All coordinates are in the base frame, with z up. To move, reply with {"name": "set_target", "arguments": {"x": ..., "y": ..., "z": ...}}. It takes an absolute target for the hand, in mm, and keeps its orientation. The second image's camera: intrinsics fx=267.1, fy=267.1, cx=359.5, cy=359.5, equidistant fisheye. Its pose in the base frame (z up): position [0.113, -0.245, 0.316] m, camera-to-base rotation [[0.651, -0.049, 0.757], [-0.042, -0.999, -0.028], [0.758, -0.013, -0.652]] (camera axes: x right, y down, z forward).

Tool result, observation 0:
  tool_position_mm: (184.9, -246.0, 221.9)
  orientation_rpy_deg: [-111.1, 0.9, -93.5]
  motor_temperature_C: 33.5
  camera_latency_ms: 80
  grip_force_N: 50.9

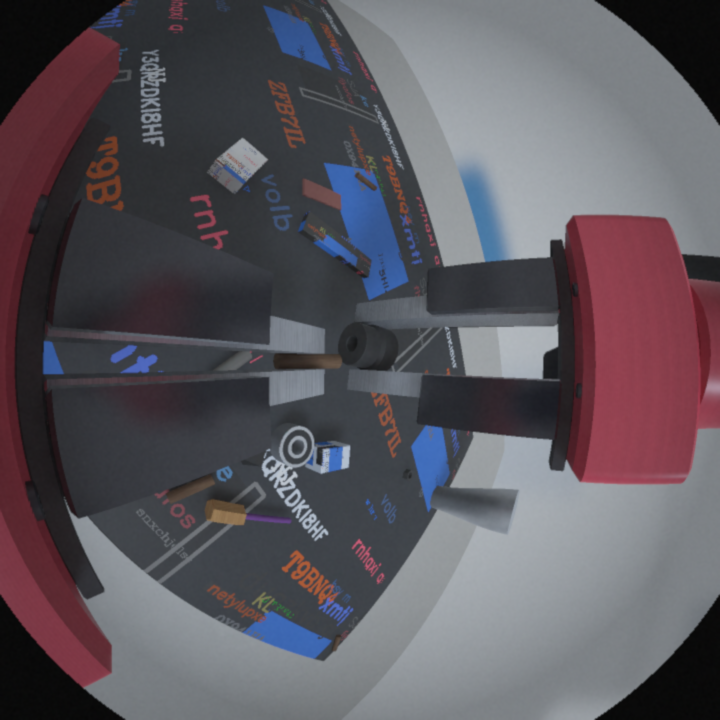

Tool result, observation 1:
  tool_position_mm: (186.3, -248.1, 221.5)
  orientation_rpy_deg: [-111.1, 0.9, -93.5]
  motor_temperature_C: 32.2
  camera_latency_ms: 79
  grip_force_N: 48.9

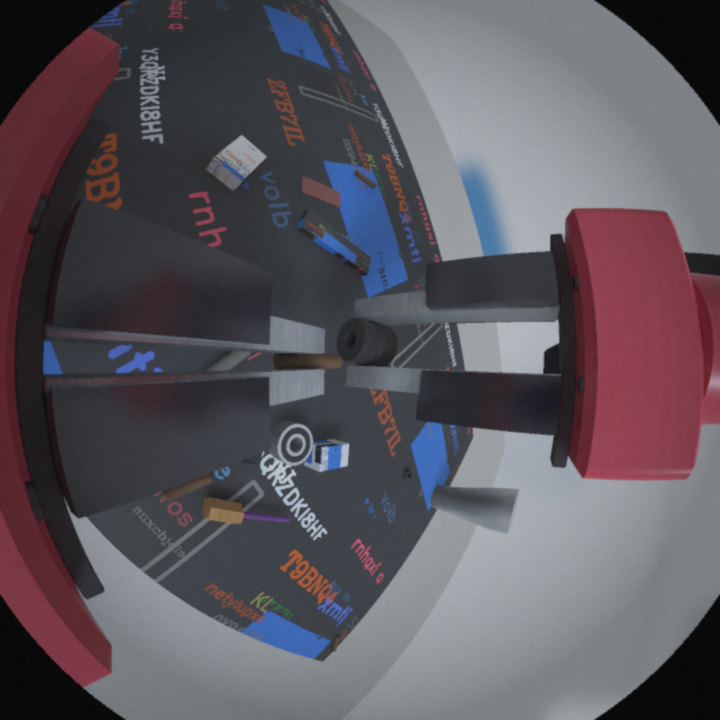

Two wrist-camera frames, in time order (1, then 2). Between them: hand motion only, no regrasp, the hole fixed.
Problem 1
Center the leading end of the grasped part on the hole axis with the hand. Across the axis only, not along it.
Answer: {"name": "set_target", "arguments": {"x": 188.7, "y": -236.3, "z": 221.1}}
